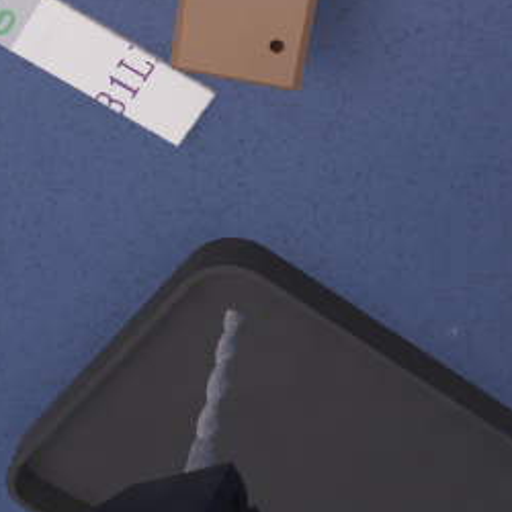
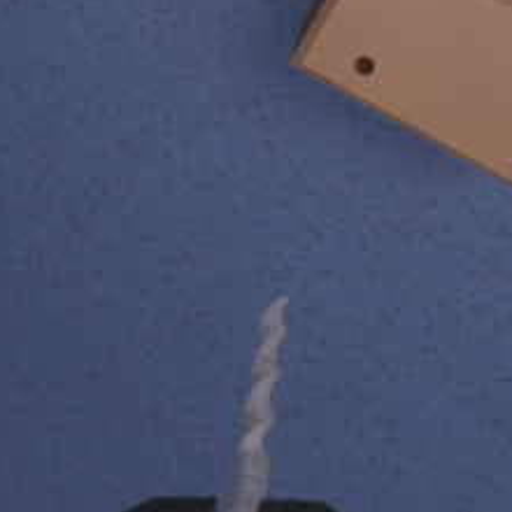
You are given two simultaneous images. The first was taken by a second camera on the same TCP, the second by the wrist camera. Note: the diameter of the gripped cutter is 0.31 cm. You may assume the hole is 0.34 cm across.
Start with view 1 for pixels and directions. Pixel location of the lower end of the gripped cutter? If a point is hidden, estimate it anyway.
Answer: (235, 314)
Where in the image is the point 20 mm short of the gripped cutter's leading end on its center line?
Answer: (214, 401)
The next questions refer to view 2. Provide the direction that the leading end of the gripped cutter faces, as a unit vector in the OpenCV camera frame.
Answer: [-0.01, -0.27, 0.96]
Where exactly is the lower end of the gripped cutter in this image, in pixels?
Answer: (276, 306)
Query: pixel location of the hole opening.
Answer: (364, 66)
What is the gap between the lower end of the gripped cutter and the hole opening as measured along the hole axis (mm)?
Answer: 88.9
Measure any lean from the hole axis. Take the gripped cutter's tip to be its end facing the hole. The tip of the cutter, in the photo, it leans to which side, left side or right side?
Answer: left
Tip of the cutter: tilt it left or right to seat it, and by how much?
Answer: Right by 2°
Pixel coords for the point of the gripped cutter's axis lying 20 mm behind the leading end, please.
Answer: (260, 408)
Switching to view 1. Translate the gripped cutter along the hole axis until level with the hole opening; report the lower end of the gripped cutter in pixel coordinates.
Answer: (286, 67)
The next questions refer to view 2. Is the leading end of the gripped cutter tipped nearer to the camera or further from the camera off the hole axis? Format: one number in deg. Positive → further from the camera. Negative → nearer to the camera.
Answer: +1
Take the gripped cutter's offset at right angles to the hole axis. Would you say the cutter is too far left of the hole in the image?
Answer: Yes
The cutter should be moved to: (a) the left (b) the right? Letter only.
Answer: b
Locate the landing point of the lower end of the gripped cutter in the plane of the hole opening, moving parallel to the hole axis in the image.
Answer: (331, 67)
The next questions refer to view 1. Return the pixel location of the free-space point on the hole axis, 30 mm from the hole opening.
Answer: (262, 109)
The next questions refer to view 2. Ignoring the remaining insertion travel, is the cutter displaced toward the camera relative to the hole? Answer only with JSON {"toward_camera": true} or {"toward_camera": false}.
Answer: {"toward_camera": false}
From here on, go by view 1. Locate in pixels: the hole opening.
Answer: (276, 46)
